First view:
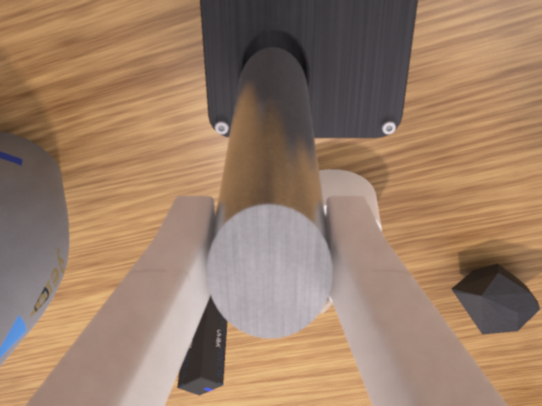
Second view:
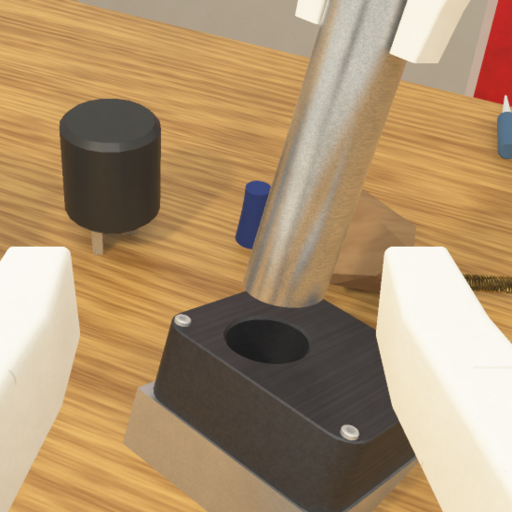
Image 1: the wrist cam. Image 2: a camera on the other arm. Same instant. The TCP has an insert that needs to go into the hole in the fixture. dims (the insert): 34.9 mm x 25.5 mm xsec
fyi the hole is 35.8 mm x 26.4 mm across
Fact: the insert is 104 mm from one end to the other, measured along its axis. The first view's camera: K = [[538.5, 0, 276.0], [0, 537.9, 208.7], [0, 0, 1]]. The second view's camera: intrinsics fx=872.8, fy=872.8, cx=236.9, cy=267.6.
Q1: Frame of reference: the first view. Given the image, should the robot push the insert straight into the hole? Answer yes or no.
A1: Yes. It's lined up and straight, so slide it straight in.
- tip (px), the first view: (272, 94)
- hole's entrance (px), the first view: (274, 76)
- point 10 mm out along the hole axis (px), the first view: (274, 85)
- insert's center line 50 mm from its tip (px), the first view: (271, 156)
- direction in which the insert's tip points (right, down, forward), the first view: [0.00, -0.53, 0.84]
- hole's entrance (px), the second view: (268, 338)
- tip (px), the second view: (284, 286)
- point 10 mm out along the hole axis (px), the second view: (276, 314)
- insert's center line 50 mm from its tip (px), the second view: (329, 148)
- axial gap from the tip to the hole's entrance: 21 mm
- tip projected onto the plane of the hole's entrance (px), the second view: (267, 338)
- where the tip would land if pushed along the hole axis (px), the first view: (273, 76)
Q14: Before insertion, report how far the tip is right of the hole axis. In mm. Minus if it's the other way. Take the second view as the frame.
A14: 0
